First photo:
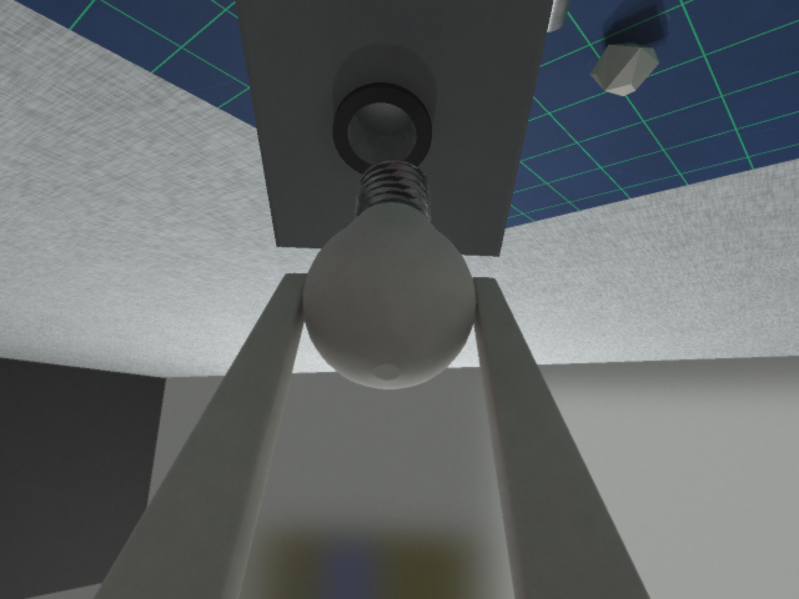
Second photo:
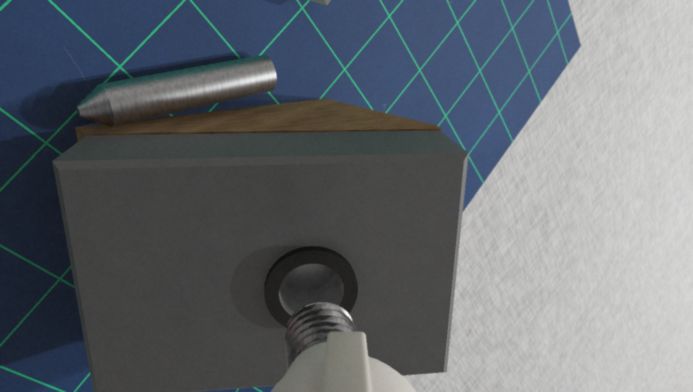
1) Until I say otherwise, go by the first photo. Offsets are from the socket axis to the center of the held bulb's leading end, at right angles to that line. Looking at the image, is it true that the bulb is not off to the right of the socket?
No

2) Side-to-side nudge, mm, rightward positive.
-4.1 mm
